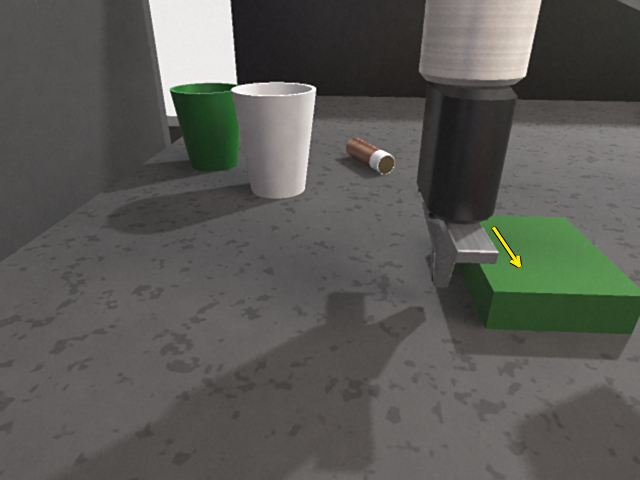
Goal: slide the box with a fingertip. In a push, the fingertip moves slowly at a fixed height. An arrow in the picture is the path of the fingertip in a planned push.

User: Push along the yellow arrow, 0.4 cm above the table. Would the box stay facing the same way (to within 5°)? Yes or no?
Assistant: Yes
